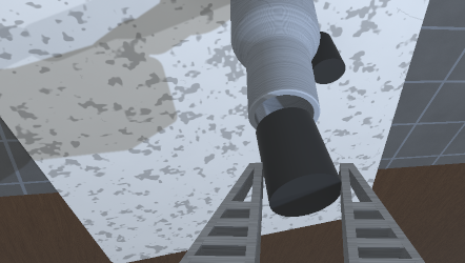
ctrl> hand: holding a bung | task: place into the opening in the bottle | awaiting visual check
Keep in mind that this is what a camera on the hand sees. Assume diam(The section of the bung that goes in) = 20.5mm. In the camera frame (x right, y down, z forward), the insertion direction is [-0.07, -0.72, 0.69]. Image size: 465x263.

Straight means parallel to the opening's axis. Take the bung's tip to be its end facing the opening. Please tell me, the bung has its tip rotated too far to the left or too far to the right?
Too far to the left.
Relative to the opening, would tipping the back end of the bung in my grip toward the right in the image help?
No
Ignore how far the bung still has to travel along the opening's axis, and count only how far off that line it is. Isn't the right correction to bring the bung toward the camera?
No
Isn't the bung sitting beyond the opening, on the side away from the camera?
No
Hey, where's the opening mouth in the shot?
x=284, y=115
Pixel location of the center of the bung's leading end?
x=285, y=127
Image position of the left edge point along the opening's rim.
x=254, y=118
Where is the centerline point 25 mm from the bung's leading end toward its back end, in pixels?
x=305, y=193
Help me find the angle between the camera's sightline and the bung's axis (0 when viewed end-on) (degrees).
52°
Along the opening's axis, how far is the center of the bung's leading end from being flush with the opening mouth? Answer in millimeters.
10.4 mm
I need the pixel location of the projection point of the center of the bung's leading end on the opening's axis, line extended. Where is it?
x=287, y=139
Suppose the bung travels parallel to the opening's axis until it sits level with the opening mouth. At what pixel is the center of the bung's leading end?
x=282, y=104
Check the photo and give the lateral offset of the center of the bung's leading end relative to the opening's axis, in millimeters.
6.0 mm
